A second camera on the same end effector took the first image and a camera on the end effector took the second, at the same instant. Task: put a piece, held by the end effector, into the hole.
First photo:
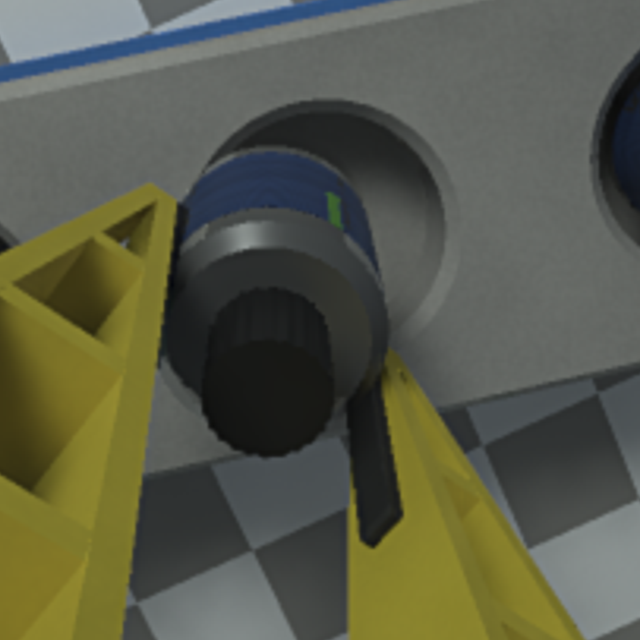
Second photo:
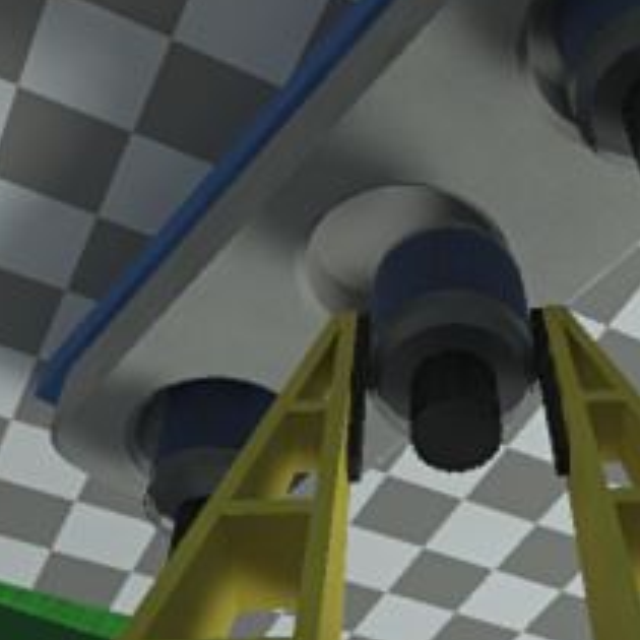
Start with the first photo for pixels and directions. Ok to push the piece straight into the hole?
No. Tilt the piece's rear end 6 degrees to the right and 9 degrees toward the top of the picture, pivoting on its leading end. Shift the piece 7.7 mm to the right. Then guide it straight in.
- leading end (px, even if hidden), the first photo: [272, 235]
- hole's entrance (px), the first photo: [324, 239]
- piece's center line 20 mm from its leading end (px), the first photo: [270, 298]
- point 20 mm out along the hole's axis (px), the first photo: [347, 275]
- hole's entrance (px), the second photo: [403, 273]
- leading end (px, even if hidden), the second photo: [447, 282]
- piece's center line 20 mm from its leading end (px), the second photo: [450, 345]
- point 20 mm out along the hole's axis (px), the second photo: [404, 350]
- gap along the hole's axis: 6.6 mm
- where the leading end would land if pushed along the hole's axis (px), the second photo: [445, 258]
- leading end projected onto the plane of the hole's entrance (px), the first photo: [267, 225]
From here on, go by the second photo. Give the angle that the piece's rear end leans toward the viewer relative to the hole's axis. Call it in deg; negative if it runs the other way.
10
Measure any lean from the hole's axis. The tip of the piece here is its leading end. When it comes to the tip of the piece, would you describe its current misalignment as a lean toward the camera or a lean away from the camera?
Away
